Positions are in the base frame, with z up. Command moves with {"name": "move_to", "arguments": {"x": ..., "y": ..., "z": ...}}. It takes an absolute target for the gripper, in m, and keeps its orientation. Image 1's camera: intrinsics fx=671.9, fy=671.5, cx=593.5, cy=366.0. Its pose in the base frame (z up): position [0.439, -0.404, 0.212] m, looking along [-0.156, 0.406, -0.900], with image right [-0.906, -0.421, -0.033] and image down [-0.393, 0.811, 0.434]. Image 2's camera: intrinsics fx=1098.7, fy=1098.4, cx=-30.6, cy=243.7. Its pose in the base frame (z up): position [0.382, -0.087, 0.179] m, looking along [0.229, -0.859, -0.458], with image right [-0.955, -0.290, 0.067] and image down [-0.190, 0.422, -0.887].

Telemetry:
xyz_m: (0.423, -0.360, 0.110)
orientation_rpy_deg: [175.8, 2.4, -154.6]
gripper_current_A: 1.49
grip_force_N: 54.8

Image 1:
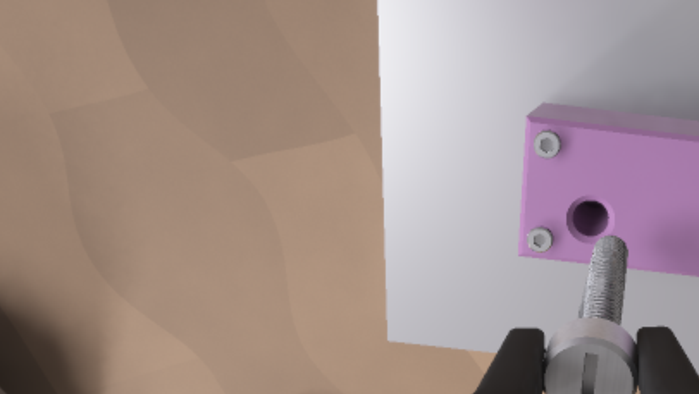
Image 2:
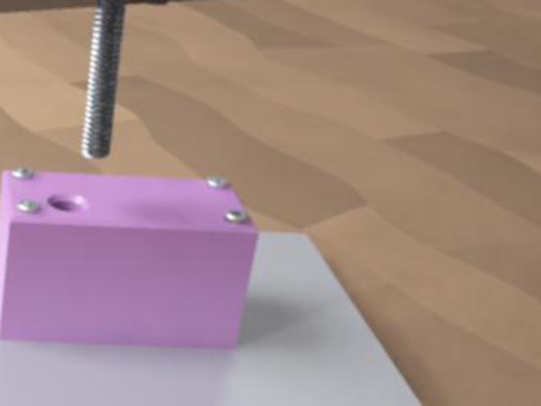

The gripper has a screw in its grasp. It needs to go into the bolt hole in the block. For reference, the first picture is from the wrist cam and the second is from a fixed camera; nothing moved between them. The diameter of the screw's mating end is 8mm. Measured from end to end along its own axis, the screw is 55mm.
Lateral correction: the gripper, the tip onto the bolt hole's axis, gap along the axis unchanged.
{"name": "move_to", "arguments": {"x": 0.429, "y": -0.361, "z": 0.110}}
